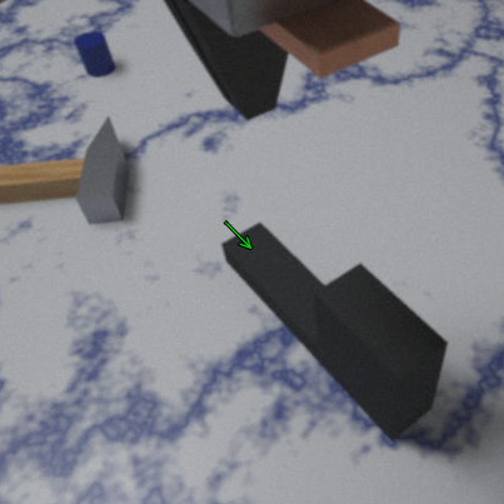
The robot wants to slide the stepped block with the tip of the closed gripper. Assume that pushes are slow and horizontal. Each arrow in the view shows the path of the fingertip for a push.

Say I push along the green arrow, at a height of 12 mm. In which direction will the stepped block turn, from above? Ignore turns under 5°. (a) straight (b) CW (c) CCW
a
